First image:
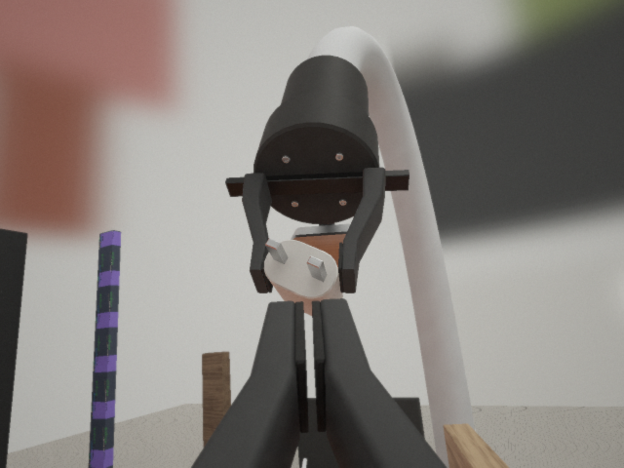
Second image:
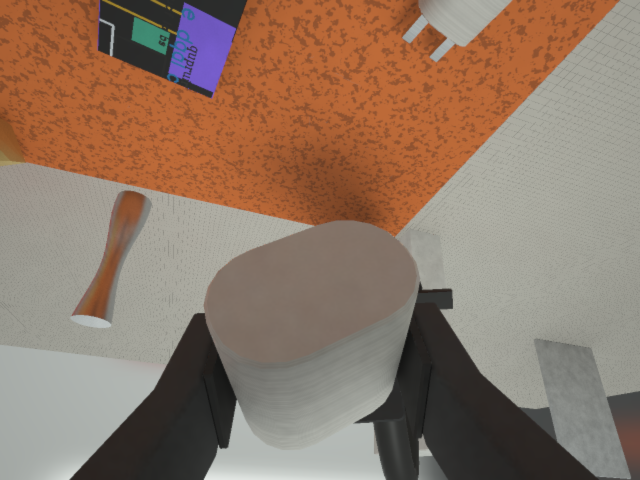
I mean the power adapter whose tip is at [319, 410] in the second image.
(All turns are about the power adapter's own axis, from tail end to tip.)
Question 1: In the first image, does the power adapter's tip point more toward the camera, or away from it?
toward

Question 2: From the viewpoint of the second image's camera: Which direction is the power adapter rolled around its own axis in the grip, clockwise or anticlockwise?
anticlockwise

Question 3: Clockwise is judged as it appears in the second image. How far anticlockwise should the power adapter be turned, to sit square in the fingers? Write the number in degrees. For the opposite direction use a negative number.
-25

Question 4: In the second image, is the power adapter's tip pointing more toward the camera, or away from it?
away
